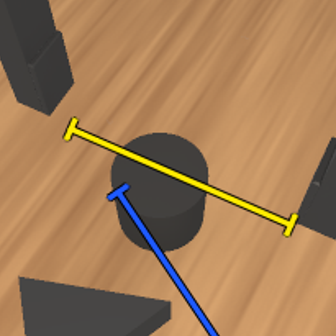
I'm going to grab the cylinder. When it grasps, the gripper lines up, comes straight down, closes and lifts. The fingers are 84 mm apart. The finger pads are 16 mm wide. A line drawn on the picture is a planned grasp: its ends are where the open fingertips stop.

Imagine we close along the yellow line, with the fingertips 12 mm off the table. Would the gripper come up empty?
No
